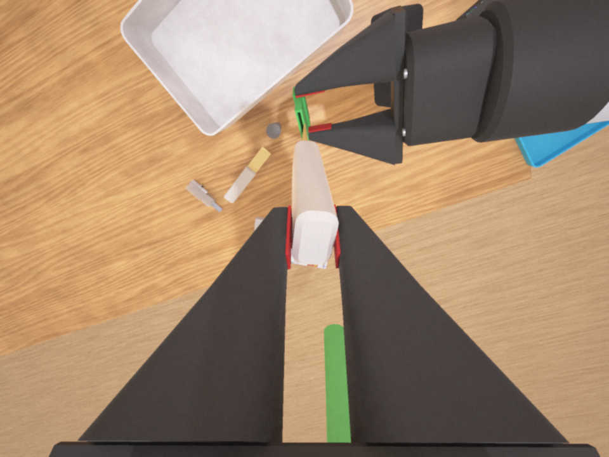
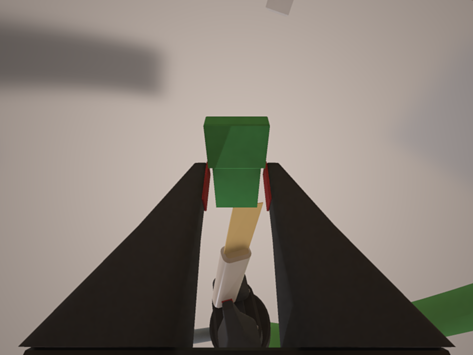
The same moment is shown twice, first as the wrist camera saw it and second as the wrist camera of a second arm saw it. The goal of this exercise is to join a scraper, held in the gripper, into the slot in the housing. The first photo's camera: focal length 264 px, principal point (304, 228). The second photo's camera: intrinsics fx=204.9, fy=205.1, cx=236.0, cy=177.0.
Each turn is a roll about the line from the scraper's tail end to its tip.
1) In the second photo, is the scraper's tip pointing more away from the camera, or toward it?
toward
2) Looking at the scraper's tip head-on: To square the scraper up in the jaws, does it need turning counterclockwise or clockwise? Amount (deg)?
8.8° clockwise
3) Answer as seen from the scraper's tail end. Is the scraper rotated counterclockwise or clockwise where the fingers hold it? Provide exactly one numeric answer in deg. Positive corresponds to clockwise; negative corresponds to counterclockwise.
8.8
